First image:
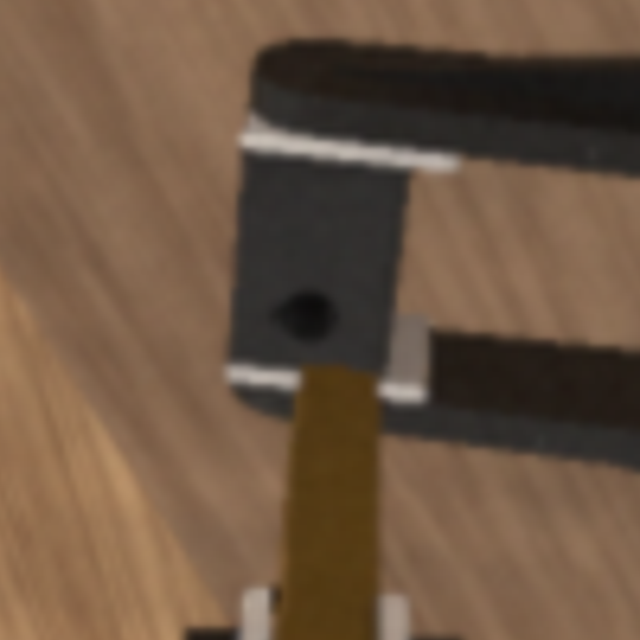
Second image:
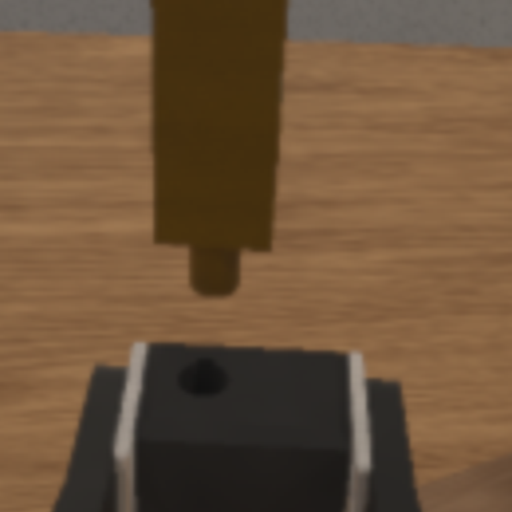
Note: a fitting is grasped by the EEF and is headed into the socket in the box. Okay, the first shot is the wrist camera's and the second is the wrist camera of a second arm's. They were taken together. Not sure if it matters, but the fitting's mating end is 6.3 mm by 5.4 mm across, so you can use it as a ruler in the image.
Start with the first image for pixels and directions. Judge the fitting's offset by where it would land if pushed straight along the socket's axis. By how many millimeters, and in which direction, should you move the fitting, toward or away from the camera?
1 mm away from the camera
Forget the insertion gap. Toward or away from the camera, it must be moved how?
Away from the camera
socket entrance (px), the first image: (308, 317)
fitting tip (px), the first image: (333, 386)
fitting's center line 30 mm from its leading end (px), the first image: (326, 565)
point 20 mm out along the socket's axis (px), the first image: (301, 416)
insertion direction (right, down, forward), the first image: [0.03, -0.58, 0.82]
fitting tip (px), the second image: (214, 283)
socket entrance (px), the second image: (203, 379)
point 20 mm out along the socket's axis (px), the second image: (206, 235)
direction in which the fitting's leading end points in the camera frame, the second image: [-0.03, 0.77, 0.63]
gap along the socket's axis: 16 mm
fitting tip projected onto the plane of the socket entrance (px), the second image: (211, 395)
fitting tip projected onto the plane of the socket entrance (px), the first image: (336, 310)
